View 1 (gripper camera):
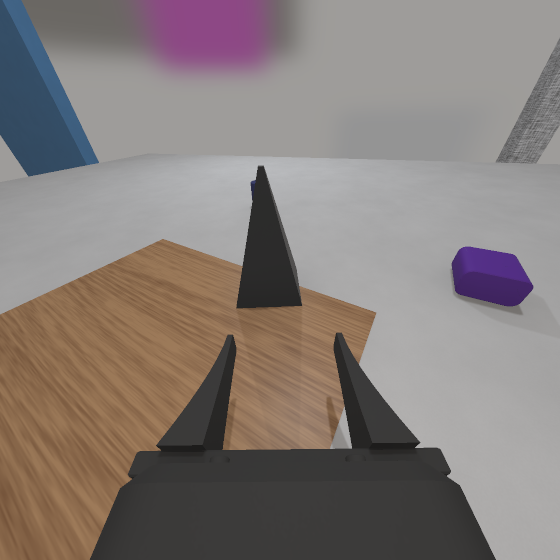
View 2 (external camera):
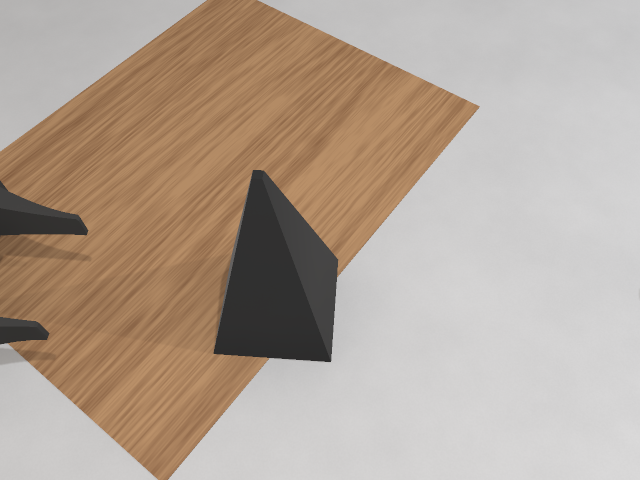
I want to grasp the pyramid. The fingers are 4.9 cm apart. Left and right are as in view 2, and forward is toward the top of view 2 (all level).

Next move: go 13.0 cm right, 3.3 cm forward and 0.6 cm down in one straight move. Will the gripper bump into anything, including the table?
Yes
